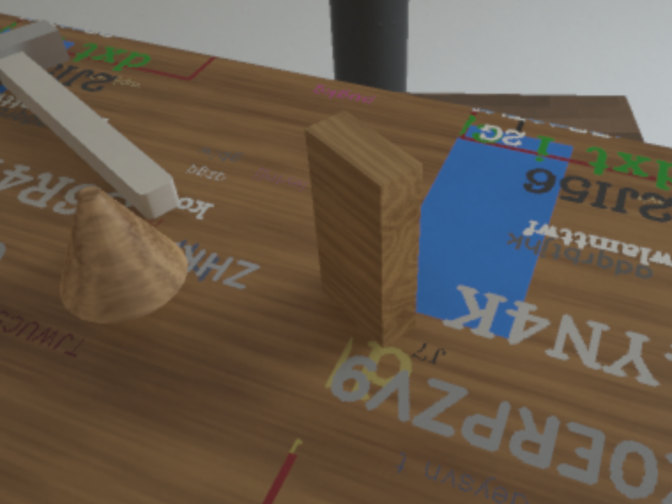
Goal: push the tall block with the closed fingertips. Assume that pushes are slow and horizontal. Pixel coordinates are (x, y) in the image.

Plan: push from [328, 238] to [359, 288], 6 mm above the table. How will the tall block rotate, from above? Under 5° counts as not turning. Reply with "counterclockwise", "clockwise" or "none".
none
